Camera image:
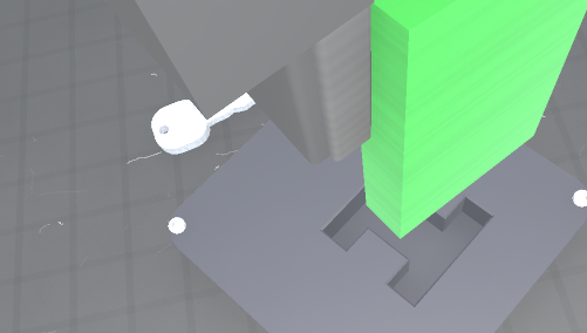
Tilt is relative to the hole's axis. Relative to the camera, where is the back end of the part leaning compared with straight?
Away from the camera

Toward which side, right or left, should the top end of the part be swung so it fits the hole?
left

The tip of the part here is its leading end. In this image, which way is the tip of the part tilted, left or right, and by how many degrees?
Left, 2 degrees

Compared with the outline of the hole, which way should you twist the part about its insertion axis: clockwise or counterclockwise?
Twist it counterclockwise.

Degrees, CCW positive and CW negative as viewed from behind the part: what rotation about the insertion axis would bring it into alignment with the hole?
8°
